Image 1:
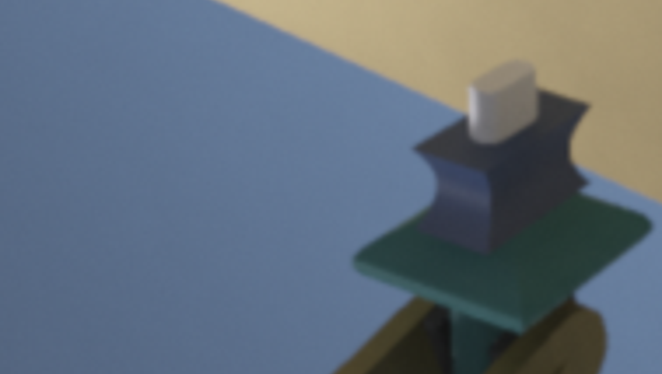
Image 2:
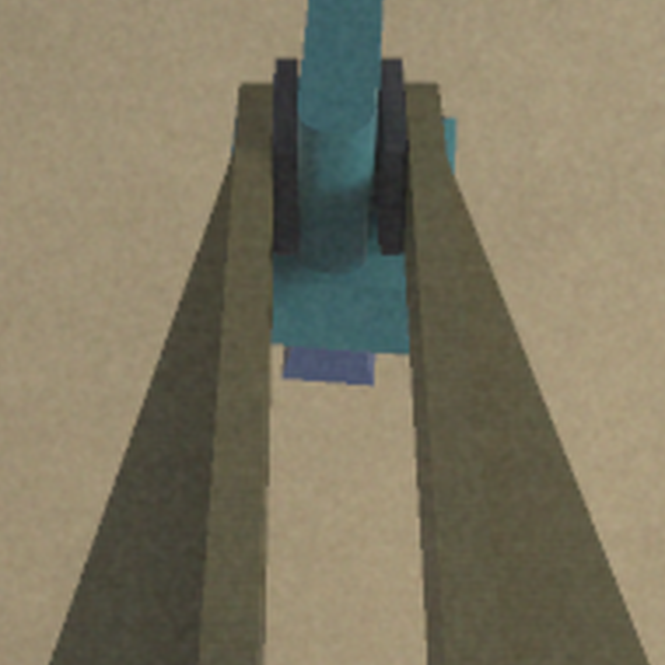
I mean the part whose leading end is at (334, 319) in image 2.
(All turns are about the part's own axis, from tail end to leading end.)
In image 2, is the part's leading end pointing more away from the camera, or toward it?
away
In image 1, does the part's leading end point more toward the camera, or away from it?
toward
